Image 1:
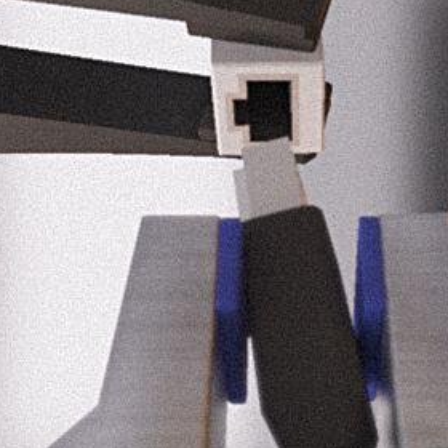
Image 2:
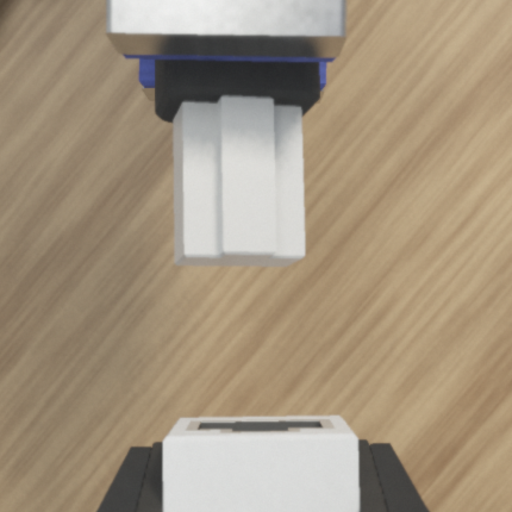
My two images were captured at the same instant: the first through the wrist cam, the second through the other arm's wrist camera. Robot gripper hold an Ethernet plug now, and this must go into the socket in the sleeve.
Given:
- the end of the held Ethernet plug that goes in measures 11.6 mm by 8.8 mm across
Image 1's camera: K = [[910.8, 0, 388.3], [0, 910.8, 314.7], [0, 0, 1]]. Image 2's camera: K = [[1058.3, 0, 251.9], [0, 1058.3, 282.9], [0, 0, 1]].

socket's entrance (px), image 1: (270, 111)
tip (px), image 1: (274, 172)
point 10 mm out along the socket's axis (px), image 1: (272, 155)
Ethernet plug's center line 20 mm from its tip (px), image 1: (294, 276)
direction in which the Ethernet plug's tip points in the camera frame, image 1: [-0.20, -0.76, 0.61]
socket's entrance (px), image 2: (260, 425)
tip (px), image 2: (238, 262)
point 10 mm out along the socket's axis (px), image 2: (258, 321)
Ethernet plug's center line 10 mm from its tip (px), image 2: (236, 161)
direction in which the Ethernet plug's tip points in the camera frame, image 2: [0.02, 0.99, -0.11]
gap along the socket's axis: 15.8 mm
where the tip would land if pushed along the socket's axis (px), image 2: (240, 425)
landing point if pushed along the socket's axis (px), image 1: (270, 101)
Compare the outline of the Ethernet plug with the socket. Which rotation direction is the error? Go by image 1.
Counterclockwise
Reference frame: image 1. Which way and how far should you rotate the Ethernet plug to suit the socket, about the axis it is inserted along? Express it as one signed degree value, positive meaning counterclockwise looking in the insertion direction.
-12°
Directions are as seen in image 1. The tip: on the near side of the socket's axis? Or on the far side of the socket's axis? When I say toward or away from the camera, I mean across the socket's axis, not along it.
near side
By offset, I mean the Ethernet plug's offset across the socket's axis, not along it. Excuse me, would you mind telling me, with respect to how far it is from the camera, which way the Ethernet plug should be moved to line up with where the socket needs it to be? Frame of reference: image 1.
Farther from the camera
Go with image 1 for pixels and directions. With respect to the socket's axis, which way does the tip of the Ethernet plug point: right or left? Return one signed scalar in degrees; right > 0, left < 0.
-5
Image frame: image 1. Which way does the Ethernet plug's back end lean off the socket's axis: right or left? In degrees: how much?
5° right
